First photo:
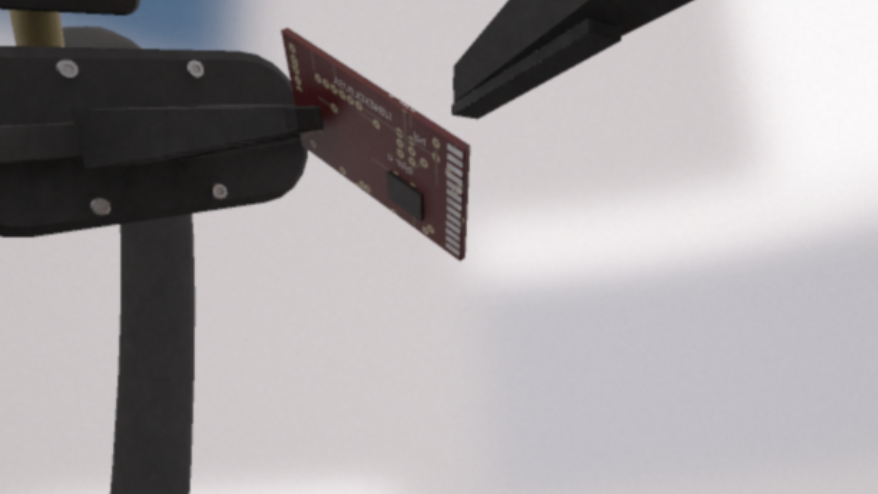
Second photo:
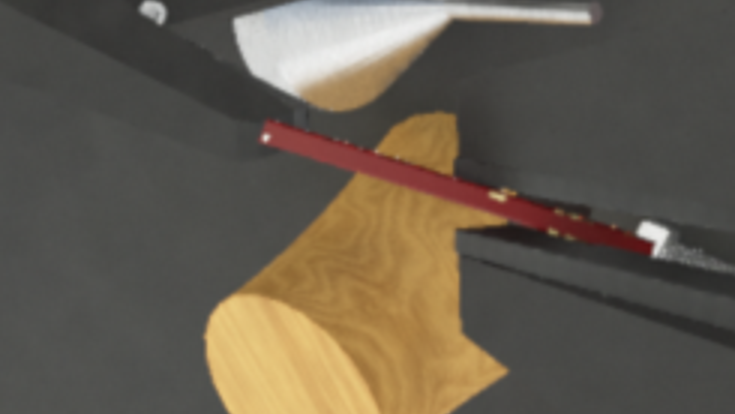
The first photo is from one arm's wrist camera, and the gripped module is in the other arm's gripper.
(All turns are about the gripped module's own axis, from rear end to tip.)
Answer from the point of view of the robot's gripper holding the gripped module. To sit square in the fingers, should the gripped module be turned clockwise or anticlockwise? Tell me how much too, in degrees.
18° anticlockwise
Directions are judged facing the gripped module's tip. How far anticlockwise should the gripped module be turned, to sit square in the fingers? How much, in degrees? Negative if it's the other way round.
-18
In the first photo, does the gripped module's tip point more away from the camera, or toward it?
toward
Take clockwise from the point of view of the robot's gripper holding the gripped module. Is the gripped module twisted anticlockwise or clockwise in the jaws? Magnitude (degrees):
18° clockwise
